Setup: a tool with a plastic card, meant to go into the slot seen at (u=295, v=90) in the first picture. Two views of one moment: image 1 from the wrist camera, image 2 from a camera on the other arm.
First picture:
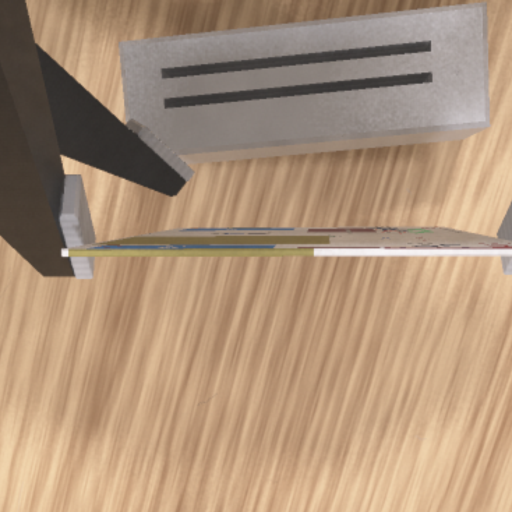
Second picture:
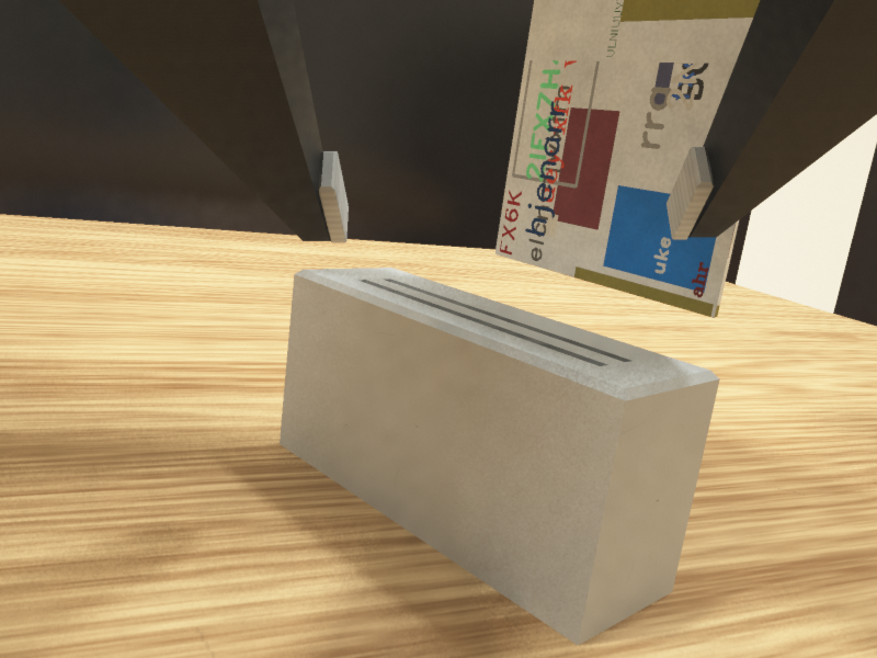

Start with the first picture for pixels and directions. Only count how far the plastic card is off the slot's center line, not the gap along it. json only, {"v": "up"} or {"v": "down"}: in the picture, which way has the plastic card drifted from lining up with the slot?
{"v": "down"}
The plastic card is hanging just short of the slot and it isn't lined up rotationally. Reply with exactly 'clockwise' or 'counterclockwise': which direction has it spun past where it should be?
clockwise
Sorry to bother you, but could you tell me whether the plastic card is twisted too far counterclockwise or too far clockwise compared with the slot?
Clockwise
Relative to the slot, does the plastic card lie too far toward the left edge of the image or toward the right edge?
It lies too far toward the right edge.
